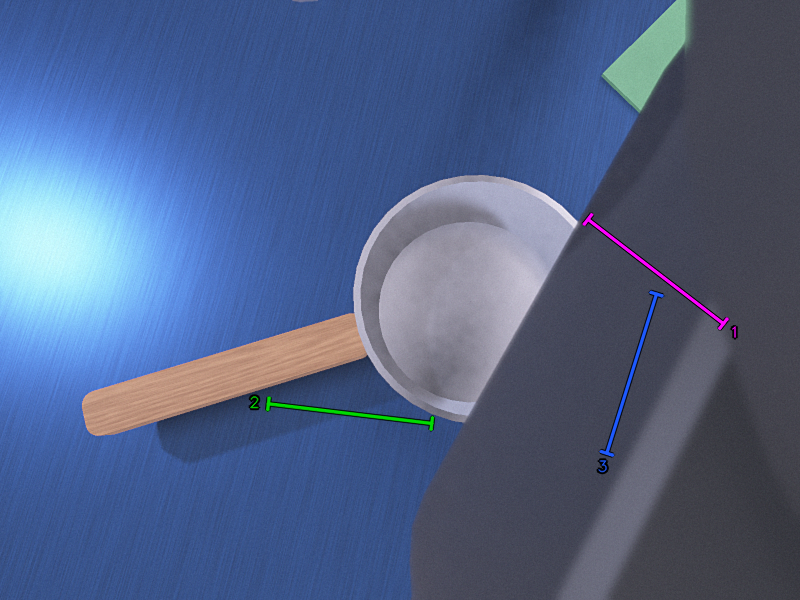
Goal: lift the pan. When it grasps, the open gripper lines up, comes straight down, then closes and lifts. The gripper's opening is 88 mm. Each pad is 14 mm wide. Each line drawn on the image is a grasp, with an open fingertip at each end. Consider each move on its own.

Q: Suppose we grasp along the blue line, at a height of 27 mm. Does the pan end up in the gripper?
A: No

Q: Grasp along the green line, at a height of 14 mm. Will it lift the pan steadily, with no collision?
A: No.
